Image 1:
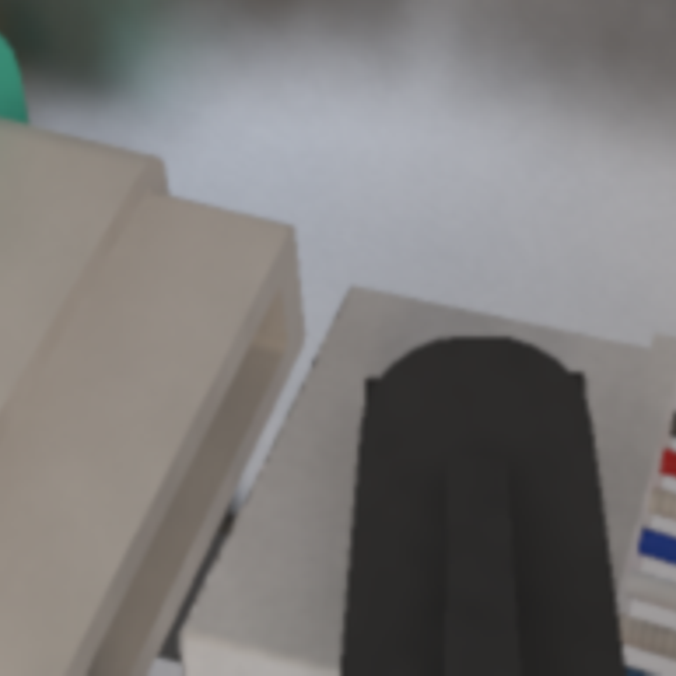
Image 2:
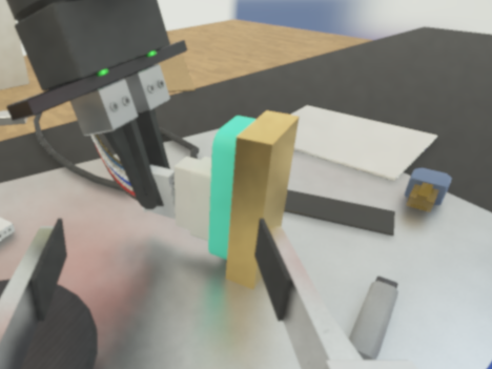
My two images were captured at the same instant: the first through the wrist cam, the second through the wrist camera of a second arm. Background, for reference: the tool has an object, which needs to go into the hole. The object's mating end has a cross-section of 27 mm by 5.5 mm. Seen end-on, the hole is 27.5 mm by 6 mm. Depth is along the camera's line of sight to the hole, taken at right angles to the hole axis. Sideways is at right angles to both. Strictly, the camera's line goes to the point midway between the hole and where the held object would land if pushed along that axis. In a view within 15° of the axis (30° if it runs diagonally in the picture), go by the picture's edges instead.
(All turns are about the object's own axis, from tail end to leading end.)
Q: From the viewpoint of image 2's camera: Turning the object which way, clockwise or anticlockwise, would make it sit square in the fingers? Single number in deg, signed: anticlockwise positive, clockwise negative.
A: -9
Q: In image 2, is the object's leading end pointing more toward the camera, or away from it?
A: Toward
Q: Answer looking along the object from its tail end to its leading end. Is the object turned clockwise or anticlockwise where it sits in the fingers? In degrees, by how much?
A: Clockwise, 9°
